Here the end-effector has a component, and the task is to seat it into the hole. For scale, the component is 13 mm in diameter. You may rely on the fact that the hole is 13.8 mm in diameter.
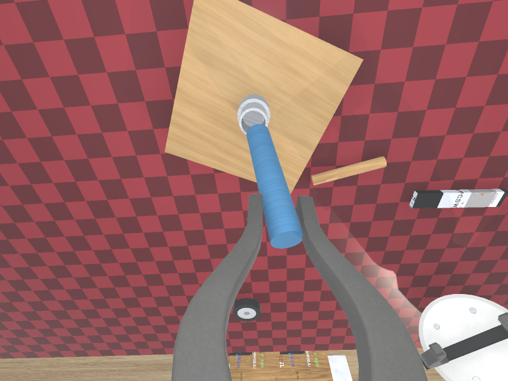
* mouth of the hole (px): (253, 123)
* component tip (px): (257, 134)
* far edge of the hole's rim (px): (253, 134)
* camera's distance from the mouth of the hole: 14.0 cm
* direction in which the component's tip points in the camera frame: [-0.15, -0.74, 0.65]
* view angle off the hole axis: 15°
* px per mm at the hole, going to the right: 1.8
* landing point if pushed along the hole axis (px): (257, 131)
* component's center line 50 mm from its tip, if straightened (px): (258, 174)
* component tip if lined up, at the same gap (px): (253, 125)
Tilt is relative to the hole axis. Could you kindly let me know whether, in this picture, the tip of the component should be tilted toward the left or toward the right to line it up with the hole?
The tip should be tilted toward the right.
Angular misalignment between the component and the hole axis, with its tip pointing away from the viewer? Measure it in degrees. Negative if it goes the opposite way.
-18
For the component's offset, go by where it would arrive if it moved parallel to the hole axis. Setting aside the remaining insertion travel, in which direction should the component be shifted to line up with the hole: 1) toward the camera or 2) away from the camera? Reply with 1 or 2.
1
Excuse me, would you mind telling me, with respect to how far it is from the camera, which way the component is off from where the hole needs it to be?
Too far from the camera
